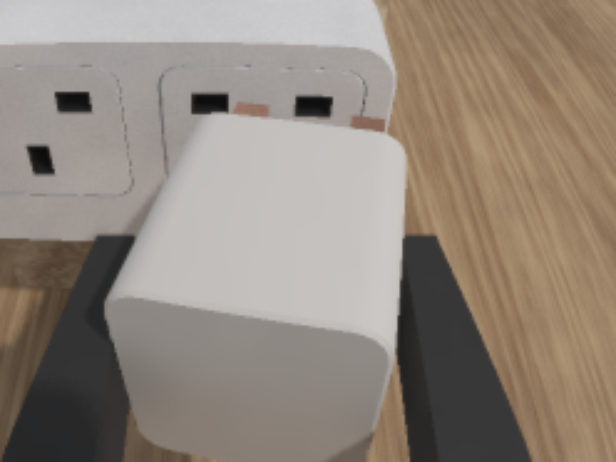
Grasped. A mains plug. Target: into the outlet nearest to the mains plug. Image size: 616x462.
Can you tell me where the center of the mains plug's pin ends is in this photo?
[308, 157]
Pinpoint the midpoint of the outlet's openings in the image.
[260, 139]
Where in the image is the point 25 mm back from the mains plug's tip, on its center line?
[286, 242]
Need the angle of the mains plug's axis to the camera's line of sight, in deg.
36°
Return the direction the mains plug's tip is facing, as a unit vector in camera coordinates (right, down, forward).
[0.20, -0.63, 0.75]
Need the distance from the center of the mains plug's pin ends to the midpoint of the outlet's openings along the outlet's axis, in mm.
14 mm
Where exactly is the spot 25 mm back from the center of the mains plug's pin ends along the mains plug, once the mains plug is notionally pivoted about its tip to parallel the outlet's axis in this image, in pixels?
[314, 253]
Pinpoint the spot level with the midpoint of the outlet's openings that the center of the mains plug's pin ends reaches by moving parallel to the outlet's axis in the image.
[305, 116]
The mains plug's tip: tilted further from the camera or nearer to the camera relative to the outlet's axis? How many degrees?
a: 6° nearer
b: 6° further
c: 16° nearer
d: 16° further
b
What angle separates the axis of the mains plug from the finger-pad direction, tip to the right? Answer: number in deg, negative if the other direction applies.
11
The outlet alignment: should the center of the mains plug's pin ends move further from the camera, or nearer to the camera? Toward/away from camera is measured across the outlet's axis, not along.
Further
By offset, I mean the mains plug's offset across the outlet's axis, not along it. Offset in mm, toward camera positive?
6 mm
